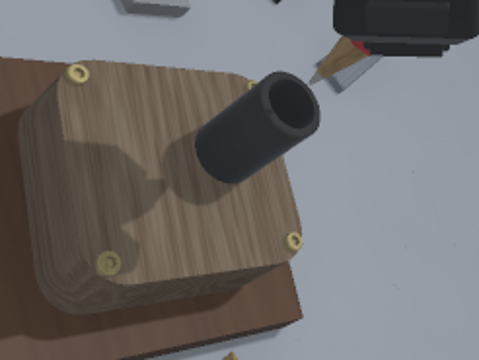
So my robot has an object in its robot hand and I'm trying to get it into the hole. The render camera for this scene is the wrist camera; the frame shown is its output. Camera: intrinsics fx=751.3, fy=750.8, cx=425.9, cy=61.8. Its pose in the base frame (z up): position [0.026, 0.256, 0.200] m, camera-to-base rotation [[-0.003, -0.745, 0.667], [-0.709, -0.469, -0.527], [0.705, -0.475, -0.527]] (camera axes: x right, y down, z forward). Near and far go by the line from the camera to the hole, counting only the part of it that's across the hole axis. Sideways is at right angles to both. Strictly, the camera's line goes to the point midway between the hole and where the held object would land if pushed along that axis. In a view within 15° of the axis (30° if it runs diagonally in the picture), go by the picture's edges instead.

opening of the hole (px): [292, 103]
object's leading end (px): [310, 83]
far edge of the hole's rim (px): [307, 92]
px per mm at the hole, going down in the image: 3.8
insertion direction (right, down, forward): [-0.71, 0.47, 0.53]
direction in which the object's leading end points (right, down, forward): [-0.65, 0.50, 0.57]
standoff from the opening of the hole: 12 mm
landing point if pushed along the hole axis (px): [281, 104]
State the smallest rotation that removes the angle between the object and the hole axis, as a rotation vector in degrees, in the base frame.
[4, 0, 0]
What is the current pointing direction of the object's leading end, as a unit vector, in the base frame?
[0.01, -0.07, -1.00]
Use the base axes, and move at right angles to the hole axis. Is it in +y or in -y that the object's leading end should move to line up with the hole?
-y
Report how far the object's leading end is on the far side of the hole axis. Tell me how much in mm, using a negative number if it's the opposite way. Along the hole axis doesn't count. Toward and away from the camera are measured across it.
-3
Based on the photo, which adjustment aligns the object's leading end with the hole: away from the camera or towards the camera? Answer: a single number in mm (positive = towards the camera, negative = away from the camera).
-3
